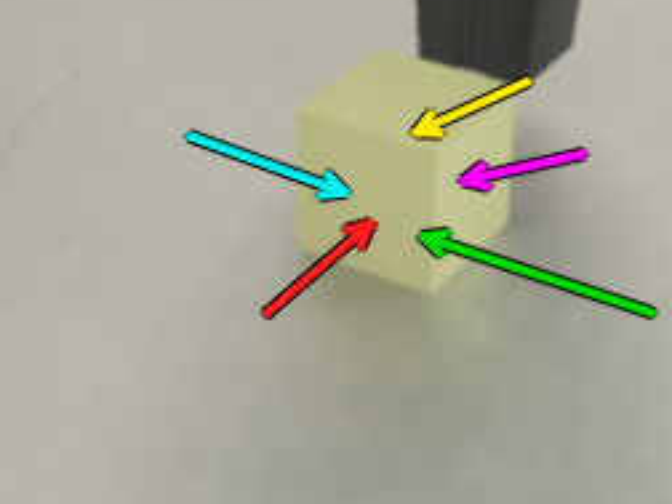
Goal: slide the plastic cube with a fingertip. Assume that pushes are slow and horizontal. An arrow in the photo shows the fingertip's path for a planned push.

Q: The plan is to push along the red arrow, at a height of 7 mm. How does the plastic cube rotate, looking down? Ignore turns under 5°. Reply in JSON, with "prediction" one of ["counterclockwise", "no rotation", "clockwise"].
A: {"prediction": "no rotation"}
